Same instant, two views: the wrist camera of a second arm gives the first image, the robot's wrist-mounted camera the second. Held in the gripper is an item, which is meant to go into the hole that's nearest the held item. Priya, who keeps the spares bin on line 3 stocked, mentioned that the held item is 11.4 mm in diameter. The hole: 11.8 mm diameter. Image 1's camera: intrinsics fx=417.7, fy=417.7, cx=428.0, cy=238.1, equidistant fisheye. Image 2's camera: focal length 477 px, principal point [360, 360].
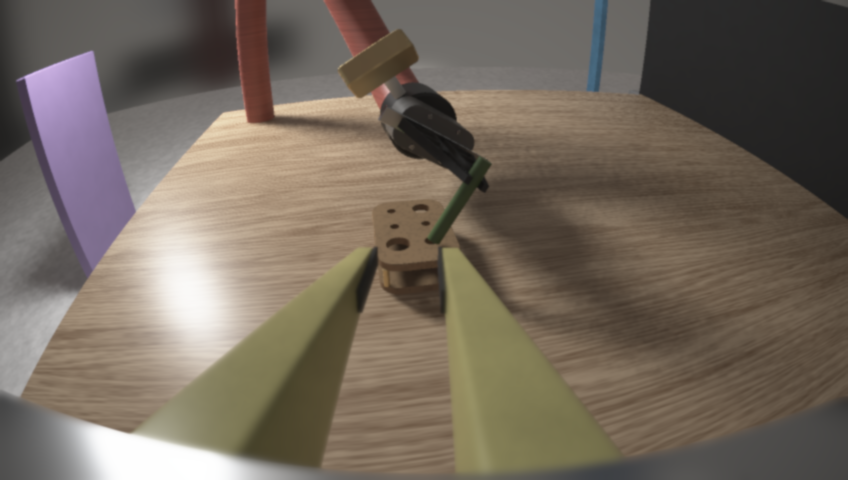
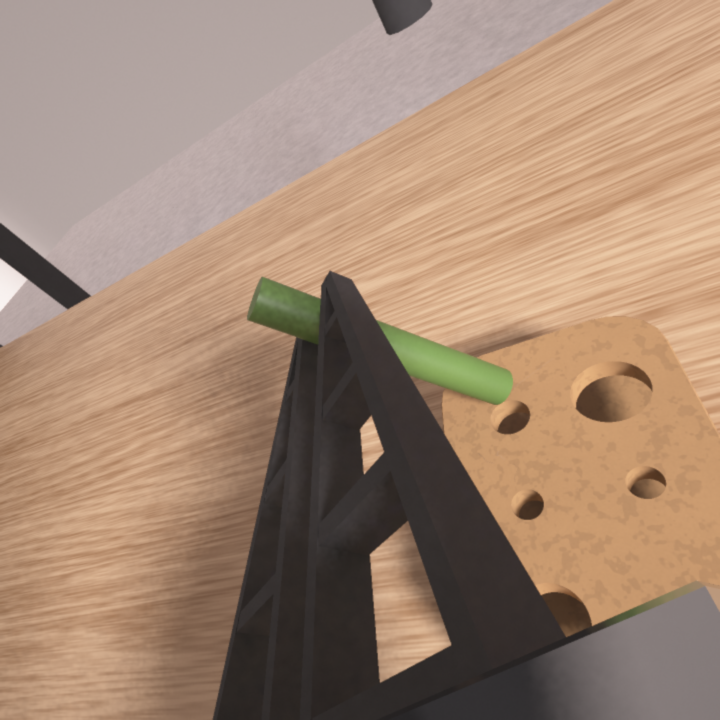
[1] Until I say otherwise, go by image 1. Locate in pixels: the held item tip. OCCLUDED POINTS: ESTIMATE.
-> [433, 240]
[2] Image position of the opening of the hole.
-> [431, 240]
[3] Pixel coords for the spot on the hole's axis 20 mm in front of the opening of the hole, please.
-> [431, 219]
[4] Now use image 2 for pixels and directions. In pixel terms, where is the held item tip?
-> [499, 386]
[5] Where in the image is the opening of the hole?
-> [509, 417]
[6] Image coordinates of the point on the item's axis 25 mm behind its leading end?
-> [429, 361]
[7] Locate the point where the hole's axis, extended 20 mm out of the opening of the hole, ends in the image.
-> [486, 377]
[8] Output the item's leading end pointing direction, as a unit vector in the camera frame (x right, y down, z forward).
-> [0.89, 0.30, 0.34]
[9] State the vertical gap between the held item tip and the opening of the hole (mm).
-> 5.3
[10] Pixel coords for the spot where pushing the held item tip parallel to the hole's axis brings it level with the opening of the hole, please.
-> [505, 396]
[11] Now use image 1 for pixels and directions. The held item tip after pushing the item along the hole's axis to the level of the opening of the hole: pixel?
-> [433, 245]
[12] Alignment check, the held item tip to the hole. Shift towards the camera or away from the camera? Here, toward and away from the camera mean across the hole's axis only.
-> Away
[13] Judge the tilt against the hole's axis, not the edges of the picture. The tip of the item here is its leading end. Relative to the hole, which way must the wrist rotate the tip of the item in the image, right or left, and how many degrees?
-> Right, 31 degrees
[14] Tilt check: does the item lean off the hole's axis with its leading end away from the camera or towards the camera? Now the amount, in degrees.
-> 10° towards
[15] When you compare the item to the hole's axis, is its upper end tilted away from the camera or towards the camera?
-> Away
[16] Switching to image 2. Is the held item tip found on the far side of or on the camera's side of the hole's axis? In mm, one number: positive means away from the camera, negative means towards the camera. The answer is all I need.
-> 7.6
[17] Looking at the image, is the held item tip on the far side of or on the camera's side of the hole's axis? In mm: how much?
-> 7.6 mm to the far side
